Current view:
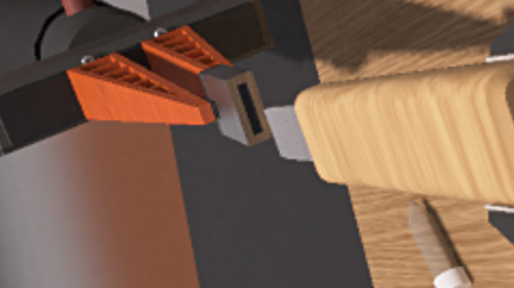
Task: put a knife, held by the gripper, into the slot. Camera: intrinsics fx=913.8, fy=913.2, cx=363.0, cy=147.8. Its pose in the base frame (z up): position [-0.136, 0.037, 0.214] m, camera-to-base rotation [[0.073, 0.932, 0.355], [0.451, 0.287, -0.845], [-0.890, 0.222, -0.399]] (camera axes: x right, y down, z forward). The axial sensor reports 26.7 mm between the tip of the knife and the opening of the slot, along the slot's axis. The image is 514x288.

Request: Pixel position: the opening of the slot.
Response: x=250, y=108
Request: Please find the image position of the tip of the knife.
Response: x=273, y=132
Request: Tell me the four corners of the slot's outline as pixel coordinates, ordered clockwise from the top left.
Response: x=236, y=85, x=246, y=81, x=263, y=131, x=254, y=135
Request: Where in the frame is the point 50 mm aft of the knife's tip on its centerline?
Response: x=345, y=132
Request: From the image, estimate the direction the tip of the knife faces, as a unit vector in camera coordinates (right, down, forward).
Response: [-0.42, -0.02, 0.91]
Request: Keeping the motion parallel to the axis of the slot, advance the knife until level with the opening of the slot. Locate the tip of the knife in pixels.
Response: x=240, y=119
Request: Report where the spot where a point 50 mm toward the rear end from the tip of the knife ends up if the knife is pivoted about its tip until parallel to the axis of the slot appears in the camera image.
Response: x=355, y=164
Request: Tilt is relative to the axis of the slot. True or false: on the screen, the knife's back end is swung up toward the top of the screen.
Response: True
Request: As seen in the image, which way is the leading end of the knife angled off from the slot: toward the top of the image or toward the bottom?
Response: bottom
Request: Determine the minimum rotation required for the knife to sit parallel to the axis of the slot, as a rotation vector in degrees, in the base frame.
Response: [-1, 0, -9]
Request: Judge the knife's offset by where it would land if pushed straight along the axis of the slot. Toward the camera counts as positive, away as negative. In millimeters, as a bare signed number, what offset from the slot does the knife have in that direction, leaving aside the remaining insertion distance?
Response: 1.7
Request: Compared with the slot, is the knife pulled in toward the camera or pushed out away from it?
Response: Pulled in
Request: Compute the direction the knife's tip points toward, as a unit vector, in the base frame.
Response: [0.28, -0.96, 0.01]
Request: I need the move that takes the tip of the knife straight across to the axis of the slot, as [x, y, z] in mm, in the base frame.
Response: [-2.6, -0.4, -3.6]
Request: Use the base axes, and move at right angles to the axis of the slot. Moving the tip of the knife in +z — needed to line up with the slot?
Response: no
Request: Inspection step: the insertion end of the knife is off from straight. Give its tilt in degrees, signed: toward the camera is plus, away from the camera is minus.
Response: -6°
